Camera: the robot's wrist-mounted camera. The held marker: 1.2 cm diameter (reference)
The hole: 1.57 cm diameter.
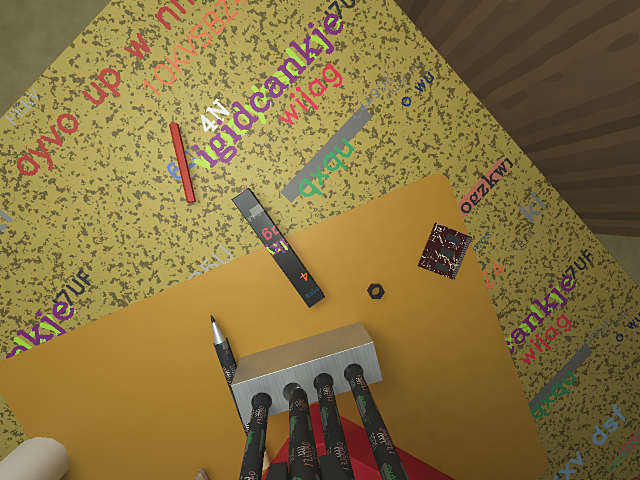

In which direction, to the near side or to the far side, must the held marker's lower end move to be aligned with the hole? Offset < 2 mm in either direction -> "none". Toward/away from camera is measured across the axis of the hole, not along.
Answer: far side

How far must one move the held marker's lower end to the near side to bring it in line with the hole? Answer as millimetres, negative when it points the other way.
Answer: -9

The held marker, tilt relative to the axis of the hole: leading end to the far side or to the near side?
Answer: far side

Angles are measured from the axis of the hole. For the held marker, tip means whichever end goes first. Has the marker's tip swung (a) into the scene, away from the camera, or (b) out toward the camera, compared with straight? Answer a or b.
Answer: a
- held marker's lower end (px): (297, 386)
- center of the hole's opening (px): (292, 392)
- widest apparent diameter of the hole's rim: 21 px
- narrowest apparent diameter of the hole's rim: 19 px
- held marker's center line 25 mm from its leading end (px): (298, 398)
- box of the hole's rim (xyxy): [282, 382, 302, 401]
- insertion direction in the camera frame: [-0.10, -0.10, 0.99]
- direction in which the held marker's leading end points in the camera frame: [-0.10, 0.20, 0.98]
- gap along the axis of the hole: 8 mm
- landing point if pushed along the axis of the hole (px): (297, 380)
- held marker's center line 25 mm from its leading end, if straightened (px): (298, 410)
